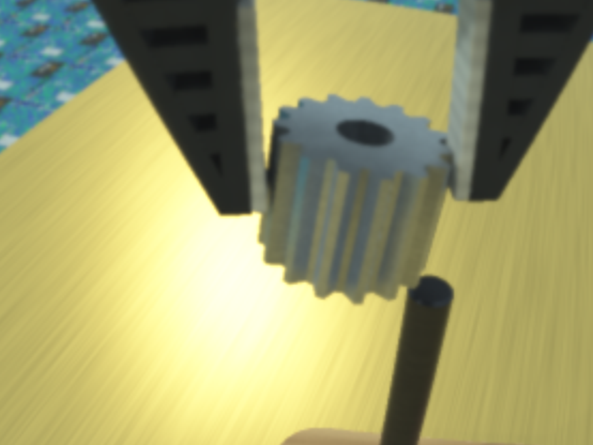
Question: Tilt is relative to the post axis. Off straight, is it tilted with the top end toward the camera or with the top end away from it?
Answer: Top away
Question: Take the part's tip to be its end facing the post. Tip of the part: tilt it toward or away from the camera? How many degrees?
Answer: Away, 5.1°
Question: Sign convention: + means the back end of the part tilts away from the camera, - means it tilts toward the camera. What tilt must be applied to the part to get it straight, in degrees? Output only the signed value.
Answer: -5.1
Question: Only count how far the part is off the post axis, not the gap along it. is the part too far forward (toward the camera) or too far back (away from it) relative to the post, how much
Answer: too far forward, 5.3 mm
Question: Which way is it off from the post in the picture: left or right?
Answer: Left
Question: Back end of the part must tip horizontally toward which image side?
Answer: Left
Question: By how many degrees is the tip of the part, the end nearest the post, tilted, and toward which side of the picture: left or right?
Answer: 5.6° to the left
